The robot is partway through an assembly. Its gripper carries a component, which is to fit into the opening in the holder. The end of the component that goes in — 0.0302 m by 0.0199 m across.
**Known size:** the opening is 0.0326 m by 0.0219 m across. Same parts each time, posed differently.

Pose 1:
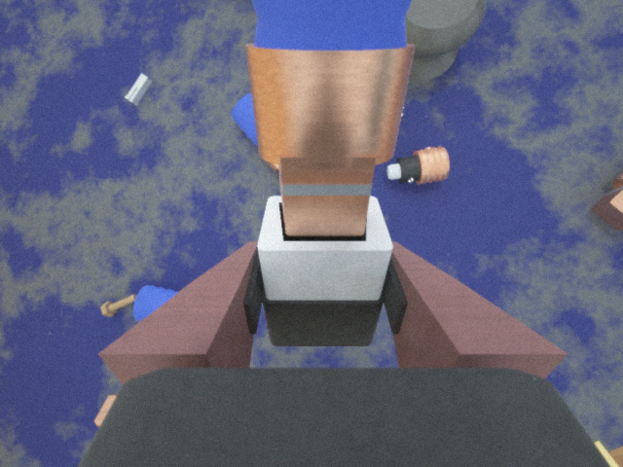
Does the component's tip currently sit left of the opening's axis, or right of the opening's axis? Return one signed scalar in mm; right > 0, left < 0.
0
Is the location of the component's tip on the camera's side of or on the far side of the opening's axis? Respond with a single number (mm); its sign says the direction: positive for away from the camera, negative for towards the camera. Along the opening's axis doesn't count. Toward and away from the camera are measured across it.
0
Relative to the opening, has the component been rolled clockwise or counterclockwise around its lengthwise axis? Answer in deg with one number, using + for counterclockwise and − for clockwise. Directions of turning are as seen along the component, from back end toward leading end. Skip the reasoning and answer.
0.0
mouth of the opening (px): (323, 219)
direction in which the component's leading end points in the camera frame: [0.00, 0.77, 0.64]

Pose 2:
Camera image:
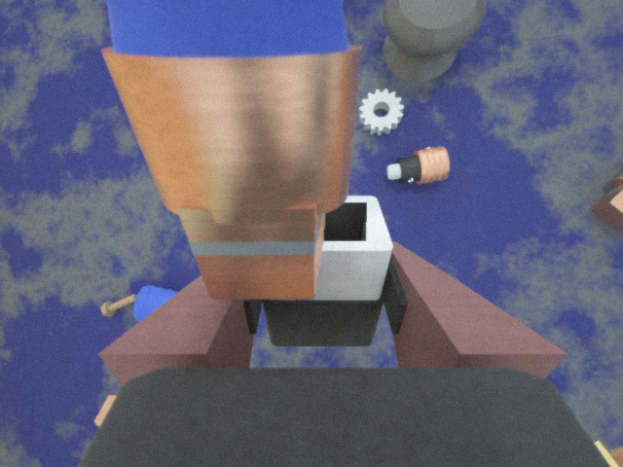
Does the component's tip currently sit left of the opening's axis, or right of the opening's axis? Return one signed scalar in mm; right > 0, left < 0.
-17
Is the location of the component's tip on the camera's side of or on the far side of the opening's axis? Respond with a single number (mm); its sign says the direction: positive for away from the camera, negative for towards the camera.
-24
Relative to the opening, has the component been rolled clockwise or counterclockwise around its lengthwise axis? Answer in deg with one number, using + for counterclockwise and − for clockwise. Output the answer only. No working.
0.5
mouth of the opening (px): (323, 219)
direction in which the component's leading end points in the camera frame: [0.00, 0.77, 0.64]

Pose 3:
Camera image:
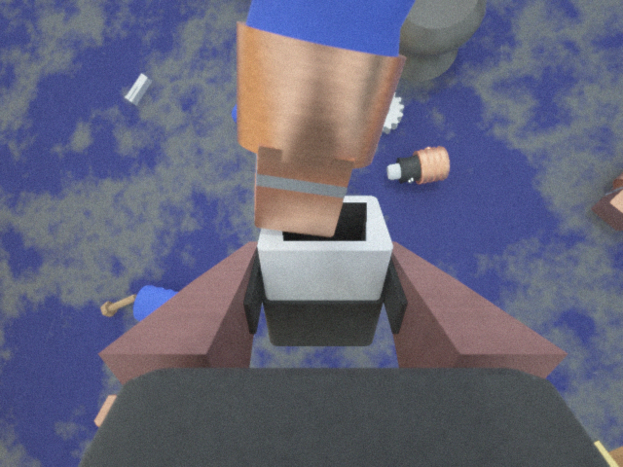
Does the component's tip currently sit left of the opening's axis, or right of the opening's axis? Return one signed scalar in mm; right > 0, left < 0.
-9
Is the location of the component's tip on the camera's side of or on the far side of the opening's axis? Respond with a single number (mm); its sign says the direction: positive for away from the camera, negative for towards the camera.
0
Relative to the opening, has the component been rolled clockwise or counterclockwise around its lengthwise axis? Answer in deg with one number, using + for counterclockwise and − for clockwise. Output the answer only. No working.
0.0
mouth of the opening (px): (323, 219)
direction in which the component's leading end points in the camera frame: [-0.17, 0.76, 0.63]

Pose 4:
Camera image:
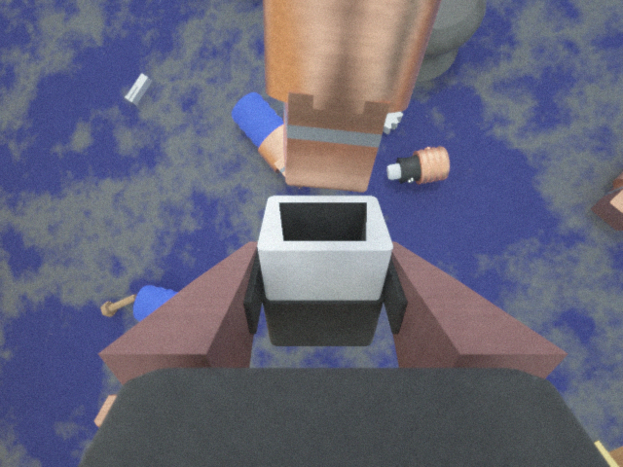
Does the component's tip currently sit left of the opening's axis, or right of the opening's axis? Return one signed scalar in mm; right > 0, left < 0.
0
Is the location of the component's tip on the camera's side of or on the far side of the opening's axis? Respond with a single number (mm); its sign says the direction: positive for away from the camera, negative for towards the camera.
7
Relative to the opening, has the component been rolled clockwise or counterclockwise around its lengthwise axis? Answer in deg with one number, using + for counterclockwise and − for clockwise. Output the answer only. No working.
-2.3
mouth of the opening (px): (323, 219)
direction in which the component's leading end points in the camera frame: [-0.09, 0.72, 0.69]

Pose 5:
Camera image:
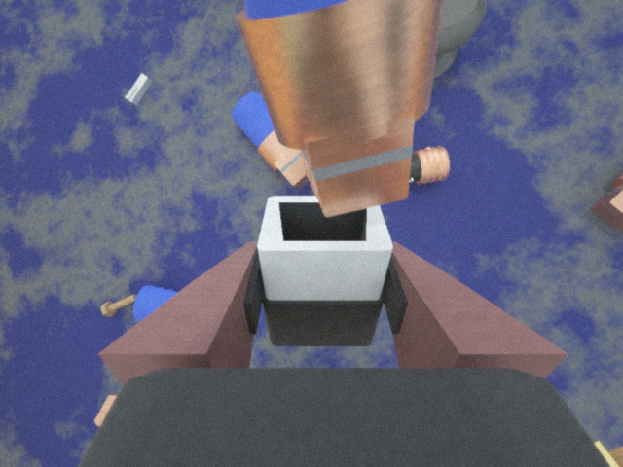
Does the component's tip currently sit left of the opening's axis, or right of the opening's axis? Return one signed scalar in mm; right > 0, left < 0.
10
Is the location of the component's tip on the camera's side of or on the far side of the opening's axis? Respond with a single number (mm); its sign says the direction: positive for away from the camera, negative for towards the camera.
2
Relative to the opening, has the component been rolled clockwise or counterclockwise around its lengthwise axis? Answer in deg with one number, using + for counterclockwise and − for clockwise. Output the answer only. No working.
5.7
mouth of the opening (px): (323, 219)
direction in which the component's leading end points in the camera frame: [0.21, 0.61, 0.77]
